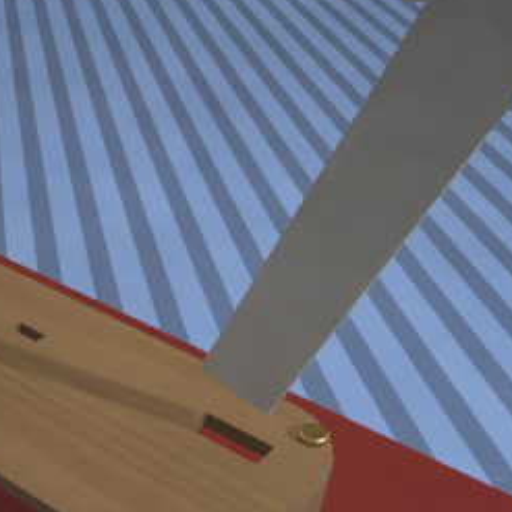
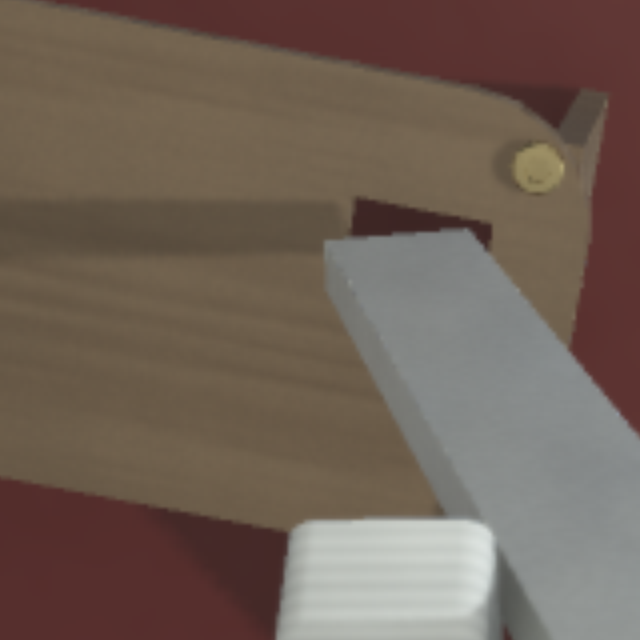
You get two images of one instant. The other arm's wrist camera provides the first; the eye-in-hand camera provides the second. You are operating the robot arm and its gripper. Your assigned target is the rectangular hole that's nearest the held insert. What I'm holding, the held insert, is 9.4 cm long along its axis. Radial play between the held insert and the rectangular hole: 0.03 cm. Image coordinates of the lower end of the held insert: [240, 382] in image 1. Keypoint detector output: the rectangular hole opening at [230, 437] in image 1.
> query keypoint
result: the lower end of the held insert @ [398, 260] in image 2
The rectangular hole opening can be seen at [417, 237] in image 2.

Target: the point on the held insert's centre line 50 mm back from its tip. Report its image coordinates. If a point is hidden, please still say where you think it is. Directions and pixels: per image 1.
[446, 86]
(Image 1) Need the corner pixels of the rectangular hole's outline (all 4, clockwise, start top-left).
[186, 427], [205, 412], [275, 447], [256, 464]
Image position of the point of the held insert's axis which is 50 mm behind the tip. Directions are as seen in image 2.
[555, 495]
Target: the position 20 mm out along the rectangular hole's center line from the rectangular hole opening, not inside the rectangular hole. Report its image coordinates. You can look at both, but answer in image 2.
[377, 289]
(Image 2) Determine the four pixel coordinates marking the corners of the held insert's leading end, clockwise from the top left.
[323, 240], [469, 228], [471, 280], [326, 293]
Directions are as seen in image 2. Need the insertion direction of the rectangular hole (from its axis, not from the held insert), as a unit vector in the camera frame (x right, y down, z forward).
[0.02, -0.28, 0.96]
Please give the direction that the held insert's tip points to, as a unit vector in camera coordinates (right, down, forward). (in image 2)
[-0.33, -0.35, 0.88]
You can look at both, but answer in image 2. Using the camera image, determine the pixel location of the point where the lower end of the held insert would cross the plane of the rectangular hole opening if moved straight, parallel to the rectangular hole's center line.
[418, 235]
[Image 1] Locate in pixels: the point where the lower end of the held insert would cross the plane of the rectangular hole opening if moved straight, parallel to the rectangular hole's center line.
[231, 436]
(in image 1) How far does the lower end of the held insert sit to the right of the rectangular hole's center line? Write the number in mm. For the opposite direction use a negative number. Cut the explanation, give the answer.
0.1
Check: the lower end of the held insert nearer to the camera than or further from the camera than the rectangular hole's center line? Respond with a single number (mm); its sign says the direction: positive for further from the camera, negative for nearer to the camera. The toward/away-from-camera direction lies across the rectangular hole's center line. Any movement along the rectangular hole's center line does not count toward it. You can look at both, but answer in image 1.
0.2
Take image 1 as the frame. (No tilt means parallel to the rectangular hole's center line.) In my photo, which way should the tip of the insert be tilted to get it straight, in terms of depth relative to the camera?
Toward the camera
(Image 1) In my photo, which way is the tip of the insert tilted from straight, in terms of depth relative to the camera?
Away from the camera
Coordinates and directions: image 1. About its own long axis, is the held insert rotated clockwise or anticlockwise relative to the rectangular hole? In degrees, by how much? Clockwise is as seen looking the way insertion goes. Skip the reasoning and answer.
anticlockwise, 11°
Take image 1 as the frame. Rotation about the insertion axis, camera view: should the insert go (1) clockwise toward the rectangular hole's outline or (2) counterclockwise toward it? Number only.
1
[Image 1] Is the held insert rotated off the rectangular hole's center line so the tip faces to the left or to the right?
left
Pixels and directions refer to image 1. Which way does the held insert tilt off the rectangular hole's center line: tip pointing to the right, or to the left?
left
